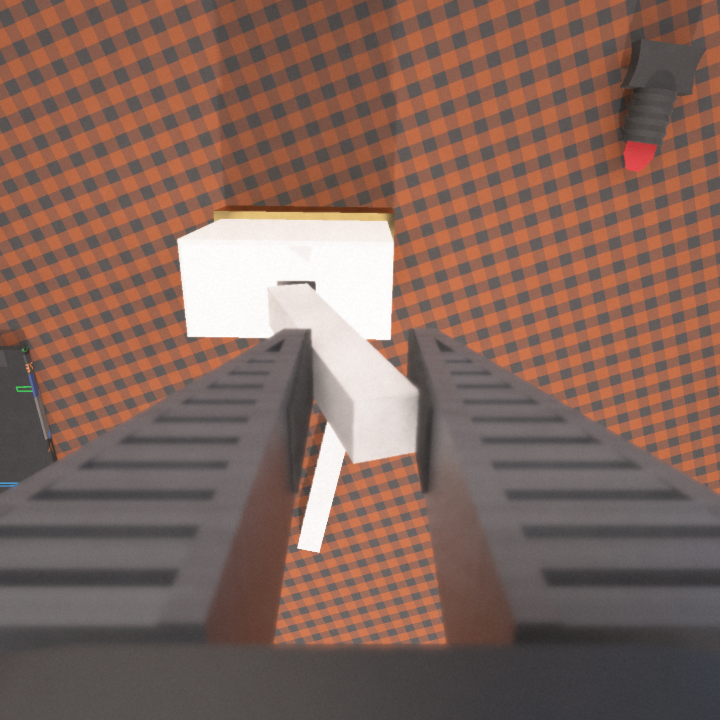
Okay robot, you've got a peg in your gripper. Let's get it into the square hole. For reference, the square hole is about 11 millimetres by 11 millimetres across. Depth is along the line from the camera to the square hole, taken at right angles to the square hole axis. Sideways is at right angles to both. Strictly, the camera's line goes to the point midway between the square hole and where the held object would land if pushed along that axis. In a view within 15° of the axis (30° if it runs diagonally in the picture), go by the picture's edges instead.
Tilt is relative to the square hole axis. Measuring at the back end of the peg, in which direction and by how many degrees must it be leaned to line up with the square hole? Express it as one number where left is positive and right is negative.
+19°

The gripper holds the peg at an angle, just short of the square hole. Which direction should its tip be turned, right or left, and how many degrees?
Right, 19 degrees

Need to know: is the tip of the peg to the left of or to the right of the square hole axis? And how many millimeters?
2 mm left

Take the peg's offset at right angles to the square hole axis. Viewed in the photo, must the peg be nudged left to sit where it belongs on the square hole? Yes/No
No
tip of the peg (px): (287, 304)
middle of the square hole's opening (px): (296, 299)
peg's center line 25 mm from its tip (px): (312, 334)
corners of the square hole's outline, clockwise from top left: (276, 280), (315, 280), (316, 318), (277, 318)
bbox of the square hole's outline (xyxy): [276, 280, 316, 318]
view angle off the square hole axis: 16°
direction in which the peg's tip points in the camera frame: [-0.34, -0.36, 0.87]
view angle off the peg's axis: 20°
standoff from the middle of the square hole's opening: 9 mm
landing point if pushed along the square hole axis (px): (292, 295)
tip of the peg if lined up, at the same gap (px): (292, 308)
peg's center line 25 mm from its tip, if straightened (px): (272, 333)
